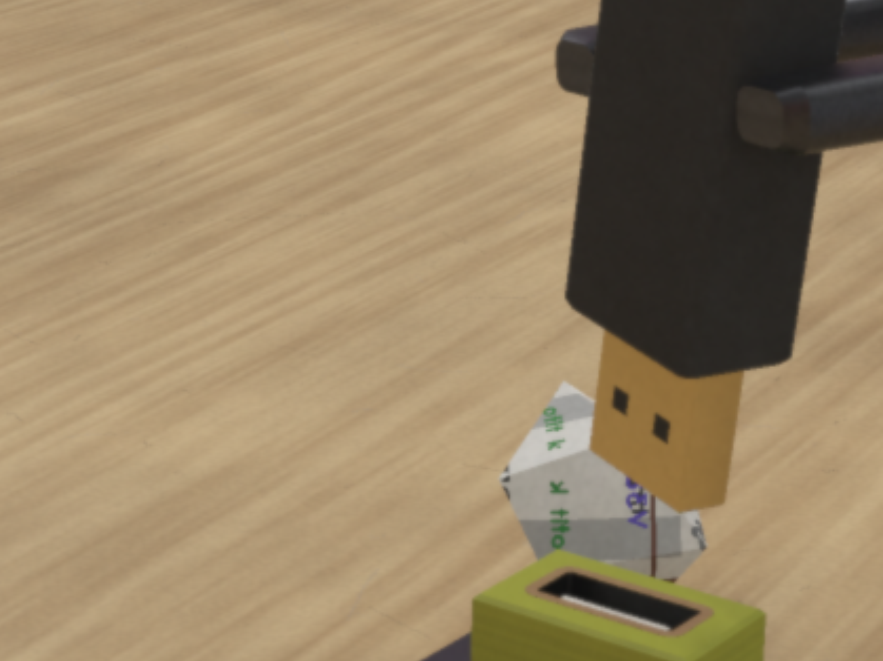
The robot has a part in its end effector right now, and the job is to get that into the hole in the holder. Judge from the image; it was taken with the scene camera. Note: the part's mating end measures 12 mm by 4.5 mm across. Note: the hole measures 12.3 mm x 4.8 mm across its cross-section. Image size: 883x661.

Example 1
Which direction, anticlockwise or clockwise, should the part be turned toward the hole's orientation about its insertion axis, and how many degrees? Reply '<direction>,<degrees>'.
anticlockwise,22

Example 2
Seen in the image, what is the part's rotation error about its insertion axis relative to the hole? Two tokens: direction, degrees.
clockwise 22

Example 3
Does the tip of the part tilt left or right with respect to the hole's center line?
left

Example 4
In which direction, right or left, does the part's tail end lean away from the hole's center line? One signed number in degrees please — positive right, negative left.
5

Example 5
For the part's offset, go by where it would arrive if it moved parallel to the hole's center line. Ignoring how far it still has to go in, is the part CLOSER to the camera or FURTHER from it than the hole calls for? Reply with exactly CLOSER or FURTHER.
FURTHER

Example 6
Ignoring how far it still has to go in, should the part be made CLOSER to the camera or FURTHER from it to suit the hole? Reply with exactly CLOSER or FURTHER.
CLOSER

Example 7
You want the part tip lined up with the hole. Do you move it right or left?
left

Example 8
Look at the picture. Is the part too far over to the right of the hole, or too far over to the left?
right

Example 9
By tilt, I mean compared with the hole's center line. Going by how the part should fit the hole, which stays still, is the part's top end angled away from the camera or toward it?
The top end is angled 3 degrees toward the camera.
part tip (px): [655, 478]
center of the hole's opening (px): [618, 601]
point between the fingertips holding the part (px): [662, 91]
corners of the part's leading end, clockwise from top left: [586, 450], [633, 442], [726, 506], [678, 515]
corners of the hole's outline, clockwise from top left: [535, 590], [569, 571], [703, 611], [670, 632]
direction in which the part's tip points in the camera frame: [-0.09, 0.93, 0.36]
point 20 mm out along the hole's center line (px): [627, 356]

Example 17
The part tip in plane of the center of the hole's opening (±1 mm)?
no
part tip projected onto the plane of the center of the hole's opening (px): [650, 594]
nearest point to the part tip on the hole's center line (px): [622, 484]
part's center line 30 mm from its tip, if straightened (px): [671, 97]
